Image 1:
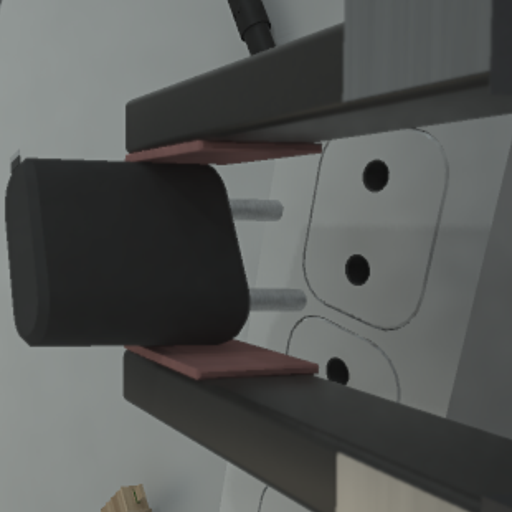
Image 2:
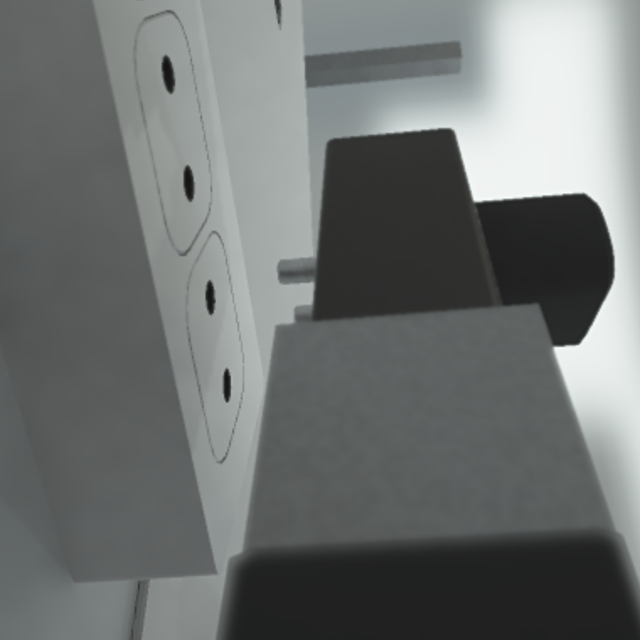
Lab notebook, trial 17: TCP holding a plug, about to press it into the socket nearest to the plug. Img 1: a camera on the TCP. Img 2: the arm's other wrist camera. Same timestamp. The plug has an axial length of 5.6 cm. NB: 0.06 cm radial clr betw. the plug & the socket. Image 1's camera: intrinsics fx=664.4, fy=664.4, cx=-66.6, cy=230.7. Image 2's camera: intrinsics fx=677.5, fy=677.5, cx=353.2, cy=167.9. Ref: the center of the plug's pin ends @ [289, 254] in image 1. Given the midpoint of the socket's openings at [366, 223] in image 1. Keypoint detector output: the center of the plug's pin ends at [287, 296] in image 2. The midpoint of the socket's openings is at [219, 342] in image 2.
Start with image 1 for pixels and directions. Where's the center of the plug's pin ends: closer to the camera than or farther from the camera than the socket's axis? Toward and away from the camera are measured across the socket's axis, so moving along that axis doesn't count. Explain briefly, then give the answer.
Image 1: leading end at [289, 254], socket at [366, 223]
Image 2: leading end at [287, 296], socket at [219, 342]
Let g be the gap along the axis, d the offset away from image 1's camera, and s the offset downward in image 1
s ≈ 6.1 mm
In image 1 it looks 12.9 mm out along the axis: 0.74 g + 0.67 d - 0.02 s = 12.9
In image 2 it looks -7.5 mm across the axis (down is positive): -0.72 d - 0.7 s = -7.5
Solving: g = 13.5 mm, d = 4.5 mm
So: farther
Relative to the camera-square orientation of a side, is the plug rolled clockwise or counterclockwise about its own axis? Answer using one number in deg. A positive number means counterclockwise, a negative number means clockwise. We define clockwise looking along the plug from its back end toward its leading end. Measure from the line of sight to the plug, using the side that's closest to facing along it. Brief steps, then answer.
Across its leading end, its midline runs from [275, 201] to [303, 310]
Square to the camera, that would run from [289, 196] to [289, 312]
So it's rolled about 21° counterclockwise
So: 21
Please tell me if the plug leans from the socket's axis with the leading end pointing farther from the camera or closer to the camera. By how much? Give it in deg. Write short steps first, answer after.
If it were straight, the plug would be seen about 52° from end-on
It's seen about 53° from end-on
Its back end leans 53 - 52 = 1° farther from the camera, so its leading end points closer to the camera
So: closer, 1 degree
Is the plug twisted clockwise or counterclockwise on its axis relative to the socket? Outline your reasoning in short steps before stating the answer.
Across its leading end, its midline runs from [275, 201] to [303, 310]
Matched to the socket, that would run from [299, 197] to [279, 308]
So it's rolled about 35° counterclockwise
So: counterclockwise
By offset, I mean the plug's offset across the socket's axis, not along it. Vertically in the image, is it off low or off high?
Low
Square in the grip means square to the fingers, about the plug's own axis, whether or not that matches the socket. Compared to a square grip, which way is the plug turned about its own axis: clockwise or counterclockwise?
counterclockwise
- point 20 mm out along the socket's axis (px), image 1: [274, 222]
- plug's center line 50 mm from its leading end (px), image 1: [48, 250]
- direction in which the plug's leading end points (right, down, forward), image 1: [0.99, 0.02, 0.15]
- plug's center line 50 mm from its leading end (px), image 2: [556, 274]
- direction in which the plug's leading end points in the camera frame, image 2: [-1.00, 0.09, 0.03]
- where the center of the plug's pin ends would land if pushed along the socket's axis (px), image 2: [216, 301]
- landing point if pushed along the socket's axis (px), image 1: [348, 254]
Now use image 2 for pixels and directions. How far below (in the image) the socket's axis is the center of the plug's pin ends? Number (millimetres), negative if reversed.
-7.5
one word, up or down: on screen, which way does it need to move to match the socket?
down
